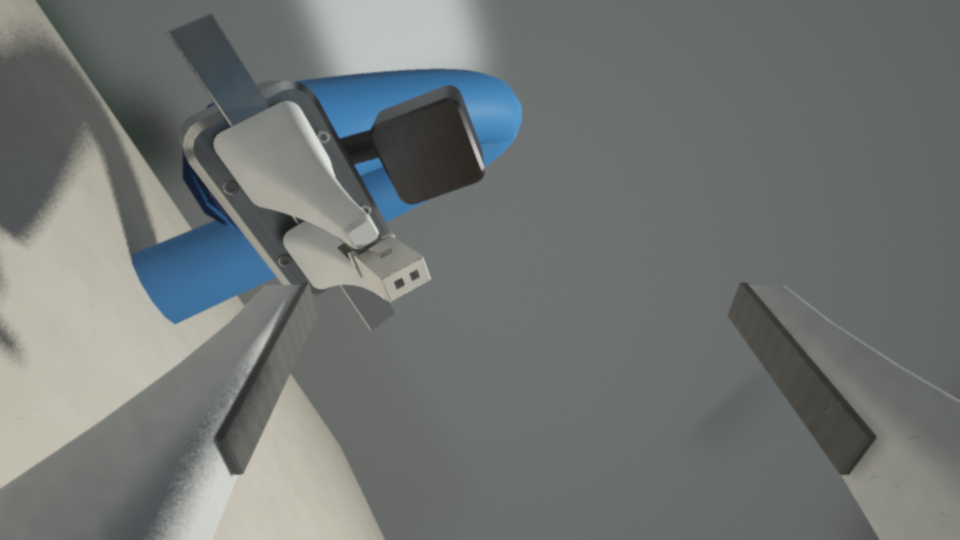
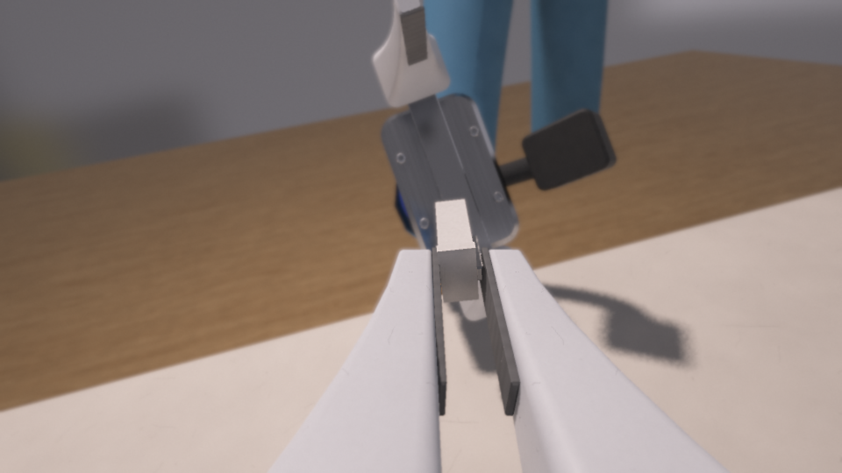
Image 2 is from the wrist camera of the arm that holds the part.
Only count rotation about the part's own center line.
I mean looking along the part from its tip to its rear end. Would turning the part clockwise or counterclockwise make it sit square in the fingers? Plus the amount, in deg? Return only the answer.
Counterclockwise, 7°
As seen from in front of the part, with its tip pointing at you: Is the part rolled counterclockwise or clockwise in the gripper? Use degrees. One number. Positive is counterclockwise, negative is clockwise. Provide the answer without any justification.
-7
